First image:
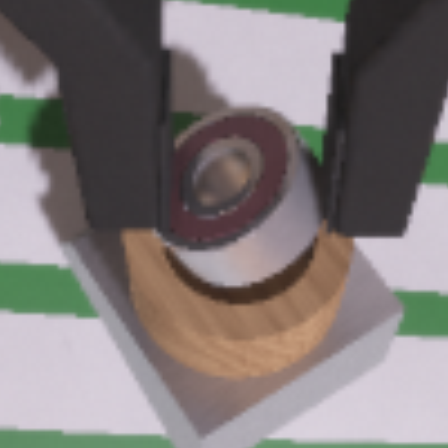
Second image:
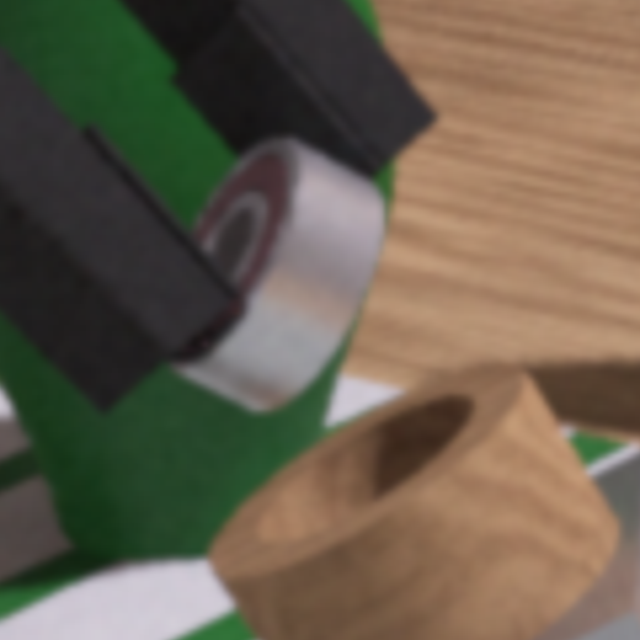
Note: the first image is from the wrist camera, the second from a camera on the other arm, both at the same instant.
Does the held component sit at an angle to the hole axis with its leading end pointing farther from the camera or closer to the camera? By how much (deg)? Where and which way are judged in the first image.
Closer, 8°
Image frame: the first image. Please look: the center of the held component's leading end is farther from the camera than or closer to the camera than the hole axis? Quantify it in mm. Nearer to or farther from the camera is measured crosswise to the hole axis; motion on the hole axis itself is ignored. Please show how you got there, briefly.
The first image: leading end at (252, 211), hole at (239, 231)
The second image: leading end at (310, 295), hole at (366, 467)
Let g be the gap along the axis, d the offset away from the first image's camera, and s the offset to the right in the first image
s ≈ 1.6 mm
In the first image it looks 2.7 mm out along the axis: 0.42 g + 0.91 d - 0.01 s = 2.7
In the second image it looks 15.1 mm out along the axis: 0.96 g + 0.21 d + 0.15 s = 15.1
Solving: g = 16.5 mm, d = -4.6 mm
Final answer: Closer, 4.6 mm
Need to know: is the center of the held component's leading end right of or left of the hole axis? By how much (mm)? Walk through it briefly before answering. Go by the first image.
Leading end at (252, 211), hole at (239, 231)
Gap along the axis ≈ 16.5 mm
Pushed straight in, it lands at (248, 262)
Its miss has a component of 11.0 px right
Scale that way ≈ 7.0 px/mm
Offset = 11.0 / 7.0 = 1.6 mm
Final answer: Right, 1.6 mm
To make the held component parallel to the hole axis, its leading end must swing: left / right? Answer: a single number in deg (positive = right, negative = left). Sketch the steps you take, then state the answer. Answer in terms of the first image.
Leading end at (252, 211)
10 mm back along its center line: (215, 169)
If it were straight, that would be at (254, 175)
The difference has a component of 39.5 px left
At about 8.09 px/mm, that's 39.5 / 8.09 = 4.9 mm
Its back end leans asin(4.9 / 10) = 29° that way, so its leading end points right
Final answer: -29
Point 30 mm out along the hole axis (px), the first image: (244, 127)
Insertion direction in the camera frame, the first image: [-0.01, 0.43, 0.90]
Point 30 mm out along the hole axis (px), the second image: (184, 184)
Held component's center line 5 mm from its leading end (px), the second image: (262, 270)
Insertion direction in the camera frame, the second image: [0.51, 0.80, 0.32]
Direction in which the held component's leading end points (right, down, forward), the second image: [0.79, 0.39, 0.47]
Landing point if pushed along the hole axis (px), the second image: (408, 450)
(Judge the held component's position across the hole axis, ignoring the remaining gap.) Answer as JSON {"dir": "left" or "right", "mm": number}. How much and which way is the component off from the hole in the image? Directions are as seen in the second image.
{"dir": "right", "mm": 4.0}
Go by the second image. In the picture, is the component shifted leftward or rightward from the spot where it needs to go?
It's shifted rightward.
